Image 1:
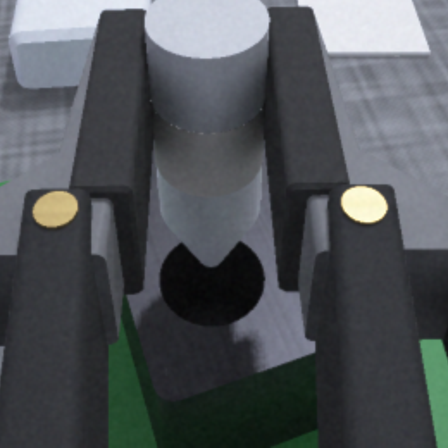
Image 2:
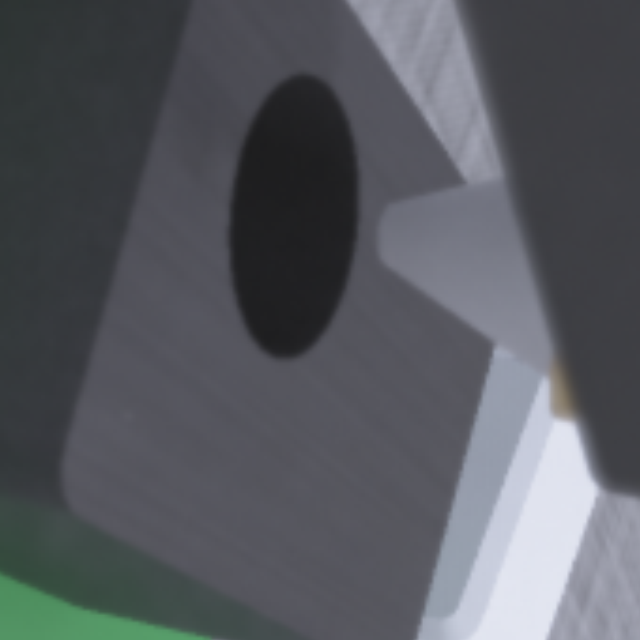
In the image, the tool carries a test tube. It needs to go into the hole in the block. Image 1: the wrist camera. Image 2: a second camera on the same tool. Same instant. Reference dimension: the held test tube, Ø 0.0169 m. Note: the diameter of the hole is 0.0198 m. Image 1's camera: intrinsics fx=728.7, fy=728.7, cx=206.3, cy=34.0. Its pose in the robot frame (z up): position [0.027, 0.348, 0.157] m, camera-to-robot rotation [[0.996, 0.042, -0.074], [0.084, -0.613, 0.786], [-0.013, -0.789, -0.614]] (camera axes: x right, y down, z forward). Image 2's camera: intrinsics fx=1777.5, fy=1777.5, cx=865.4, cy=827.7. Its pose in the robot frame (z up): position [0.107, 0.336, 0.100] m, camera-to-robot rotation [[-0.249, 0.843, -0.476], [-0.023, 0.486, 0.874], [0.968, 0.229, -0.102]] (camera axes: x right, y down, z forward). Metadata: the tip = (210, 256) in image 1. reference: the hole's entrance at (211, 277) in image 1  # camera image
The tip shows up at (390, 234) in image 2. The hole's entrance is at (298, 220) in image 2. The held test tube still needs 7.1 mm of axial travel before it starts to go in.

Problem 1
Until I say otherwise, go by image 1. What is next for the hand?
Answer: It's lined up and straight, so slide it straight in.
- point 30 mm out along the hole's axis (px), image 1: (210, 168)
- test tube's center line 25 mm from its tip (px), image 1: (209, 161)
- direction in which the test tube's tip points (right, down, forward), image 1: [0.01, 0.79, 0.61]
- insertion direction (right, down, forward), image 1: [0.01, 0.79, 0.61]
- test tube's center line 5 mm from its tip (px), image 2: (457, 247)
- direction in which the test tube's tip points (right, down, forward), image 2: [-0.97, -0.23, 0.10]
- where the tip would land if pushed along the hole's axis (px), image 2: (297, 214)
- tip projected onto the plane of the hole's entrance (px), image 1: (211, 279)
